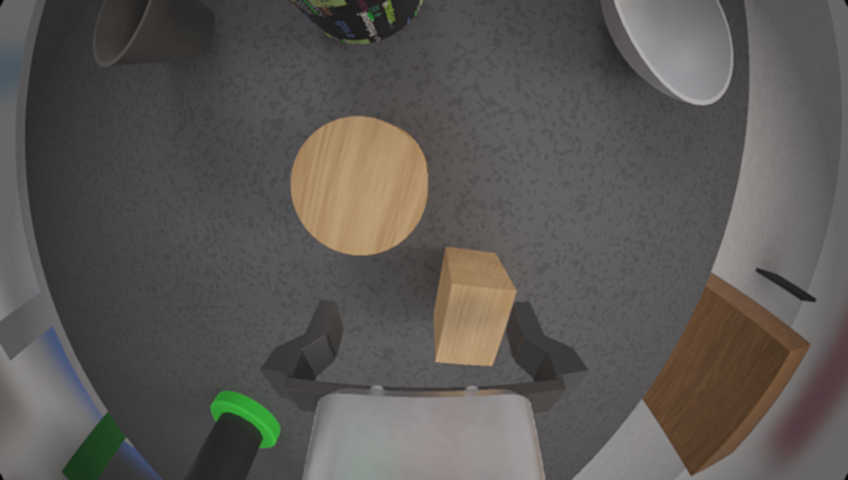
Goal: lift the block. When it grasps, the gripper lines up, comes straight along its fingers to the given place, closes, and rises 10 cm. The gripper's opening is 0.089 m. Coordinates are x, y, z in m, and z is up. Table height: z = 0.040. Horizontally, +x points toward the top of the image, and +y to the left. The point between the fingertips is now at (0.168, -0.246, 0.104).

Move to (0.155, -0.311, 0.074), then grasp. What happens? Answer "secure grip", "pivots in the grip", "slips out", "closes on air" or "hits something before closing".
hits something before closing

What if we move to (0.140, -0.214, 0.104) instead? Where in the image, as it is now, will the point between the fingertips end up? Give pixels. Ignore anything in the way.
(369, 356)

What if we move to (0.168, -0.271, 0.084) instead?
(468, 298)
